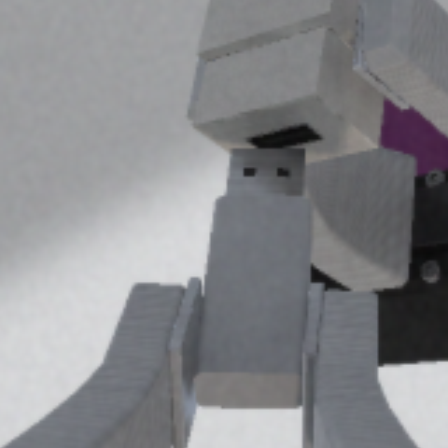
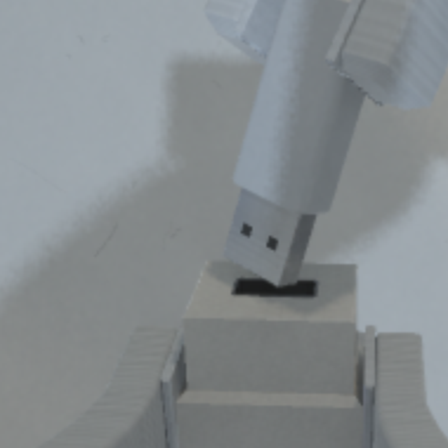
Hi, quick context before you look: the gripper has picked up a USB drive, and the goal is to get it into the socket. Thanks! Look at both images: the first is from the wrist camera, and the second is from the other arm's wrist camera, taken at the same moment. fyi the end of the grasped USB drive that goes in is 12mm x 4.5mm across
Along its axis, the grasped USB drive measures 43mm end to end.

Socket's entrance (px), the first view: (284, 138)
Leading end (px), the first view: (268, 157)
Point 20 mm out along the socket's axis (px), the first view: (263, 253)
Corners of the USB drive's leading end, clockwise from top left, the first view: (231, 146), (305, 147), (305, 167), (232, 166)
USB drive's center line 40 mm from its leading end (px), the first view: (251, 371)
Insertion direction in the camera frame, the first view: [0.12, -0.83, 0.55]
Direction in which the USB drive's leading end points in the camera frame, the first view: [0.00, -0.63, 0.78]
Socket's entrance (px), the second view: (275, 287)
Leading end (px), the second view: (258, 270)
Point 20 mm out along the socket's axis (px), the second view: (273, 167)
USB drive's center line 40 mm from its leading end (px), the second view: (333, 18)
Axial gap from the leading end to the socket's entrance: 3.0 mm
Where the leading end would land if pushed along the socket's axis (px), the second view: (259, 287)
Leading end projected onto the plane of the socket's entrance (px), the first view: (271, 141)

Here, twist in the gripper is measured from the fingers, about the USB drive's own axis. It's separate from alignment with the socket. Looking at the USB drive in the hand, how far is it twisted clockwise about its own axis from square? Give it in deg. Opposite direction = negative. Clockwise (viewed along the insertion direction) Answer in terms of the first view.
1

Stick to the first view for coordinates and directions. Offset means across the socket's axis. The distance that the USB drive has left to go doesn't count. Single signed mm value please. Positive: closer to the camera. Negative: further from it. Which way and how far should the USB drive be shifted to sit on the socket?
1.7

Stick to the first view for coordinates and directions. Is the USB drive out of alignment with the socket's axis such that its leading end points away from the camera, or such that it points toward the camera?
Away

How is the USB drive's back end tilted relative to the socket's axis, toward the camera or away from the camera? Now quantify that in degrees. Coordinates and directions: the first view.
Toward, 19°

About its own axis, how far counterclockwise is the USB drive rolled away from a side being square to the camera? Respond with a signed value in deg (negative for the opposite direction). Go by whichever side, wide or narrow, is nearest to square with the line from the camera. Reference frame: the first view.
5

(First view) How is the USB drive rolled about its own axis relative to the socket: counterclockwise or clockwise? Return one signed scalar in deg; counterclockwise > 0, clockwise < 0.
-35

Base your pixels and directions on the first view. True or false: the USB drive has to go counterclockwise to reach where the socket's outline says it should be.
True.

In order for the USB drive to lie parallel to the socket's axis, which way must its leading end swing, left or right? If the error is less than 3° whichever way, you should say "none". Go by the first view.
Right
